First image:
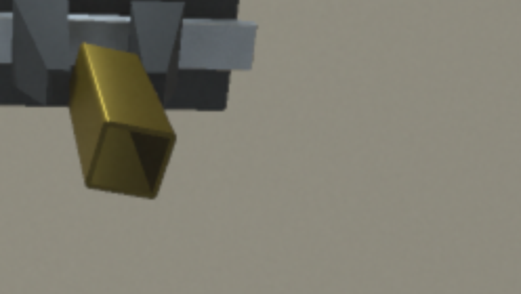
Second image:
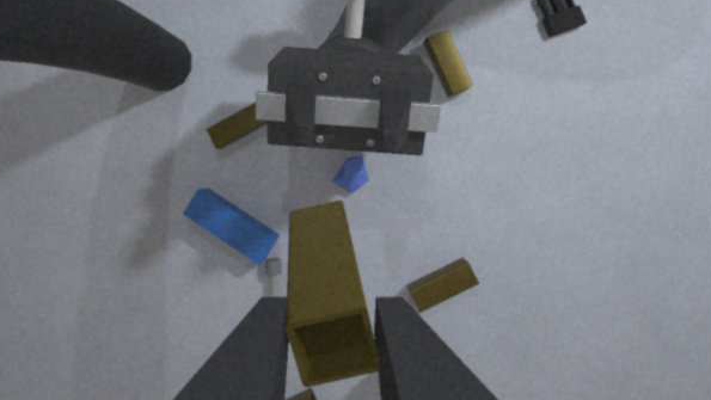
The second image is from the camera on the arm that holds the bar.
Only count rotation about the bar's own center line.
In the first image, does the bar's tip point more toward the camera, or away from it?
toward
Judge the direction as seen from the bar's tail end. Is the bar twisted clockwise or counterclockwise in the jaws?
counterclockwise
